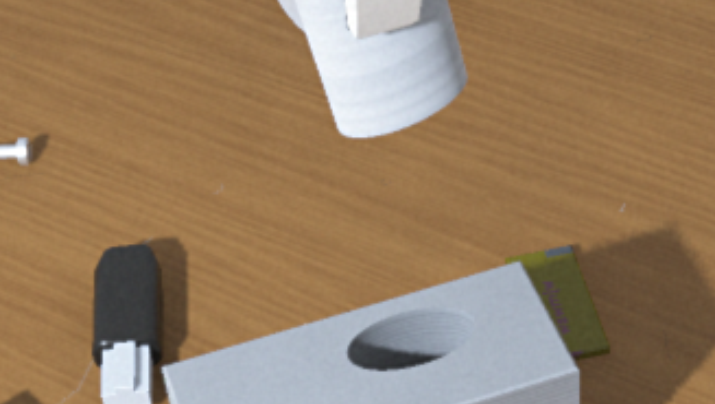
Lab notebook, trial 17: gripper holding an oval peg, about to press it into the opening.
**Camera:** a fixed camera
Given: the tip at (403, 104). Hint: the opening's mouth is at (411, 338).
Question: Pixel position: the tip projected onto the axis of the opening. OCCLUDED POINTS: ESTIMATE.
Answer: (391, 108)

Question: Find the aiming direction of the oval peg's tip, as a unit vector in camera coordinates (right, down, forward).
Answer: [0.20, 0.67, 0.71]

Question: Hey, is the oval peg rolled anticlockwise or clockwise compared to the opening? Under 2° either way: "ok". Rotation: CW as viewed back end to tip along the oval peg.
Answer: anticlockwise

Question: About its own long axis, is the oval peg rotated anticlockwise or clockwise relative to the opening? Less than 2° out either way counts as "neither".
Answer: anticlockwise

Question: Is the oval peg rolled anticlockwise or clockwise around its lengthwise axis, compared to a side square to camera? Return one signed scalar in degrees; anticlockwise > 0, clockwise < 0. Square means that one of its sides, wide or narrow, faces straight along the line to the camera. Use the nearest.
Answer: 12

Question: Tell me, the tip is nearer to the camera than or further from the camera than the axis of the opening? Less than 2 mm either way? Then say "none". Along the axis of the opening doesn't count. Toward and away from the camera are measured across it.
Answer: none

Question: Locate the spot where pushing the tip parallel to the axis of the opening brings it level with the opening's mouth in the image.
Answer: (422, 335)

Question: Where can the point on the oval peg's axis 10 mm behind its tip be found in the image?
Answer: (393, 69)

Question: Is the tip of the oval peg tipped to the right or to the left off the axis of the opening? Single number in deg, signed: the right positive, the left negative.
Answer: 9

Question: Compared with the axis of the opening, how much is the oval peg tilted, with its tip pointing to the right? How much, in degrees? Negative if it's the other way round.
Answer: 9
